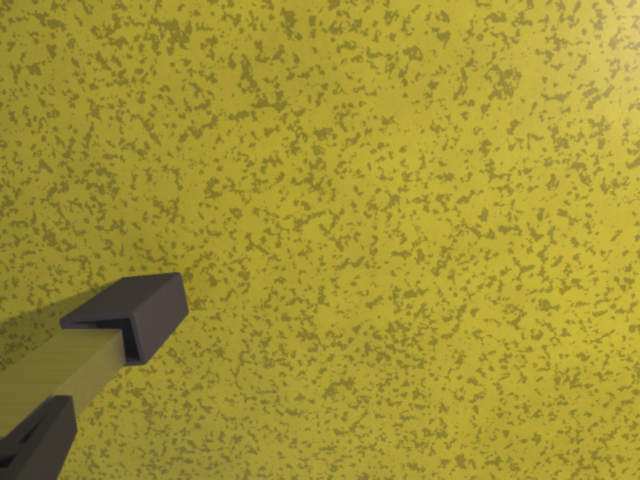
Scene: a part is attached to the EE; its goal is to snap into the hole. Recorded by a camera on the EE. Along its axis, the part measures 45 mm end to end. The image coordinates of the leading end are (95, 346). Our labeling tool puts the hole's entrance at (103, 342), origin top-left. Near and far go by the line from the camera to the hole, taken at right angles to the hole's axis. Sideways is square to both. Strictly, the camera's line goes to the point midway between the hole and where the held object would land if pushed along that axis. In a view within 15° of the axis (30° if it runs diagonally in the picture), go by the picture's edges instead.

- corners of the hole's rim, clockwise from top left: (64, 323), (129, 317), (140, 360), (77, 365)
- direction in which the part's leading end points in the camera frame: [0.00, -0.23, 0.97]
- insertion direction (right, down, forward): [0.04, -0.25, 0.97]
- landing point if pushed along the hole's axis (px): (102, 339)
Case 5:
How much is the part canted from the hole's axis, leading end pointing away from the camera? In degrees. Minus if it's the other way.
+2.4
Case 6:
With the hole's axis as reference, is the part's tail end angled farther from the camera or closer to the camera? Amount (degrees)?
2.4° closer
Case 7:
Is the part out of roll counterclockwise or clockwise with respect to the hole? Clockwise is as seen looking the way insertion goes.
clockwise
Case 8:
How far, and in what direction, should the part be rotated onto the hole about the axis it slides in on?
6.4 degrees counterclockwise
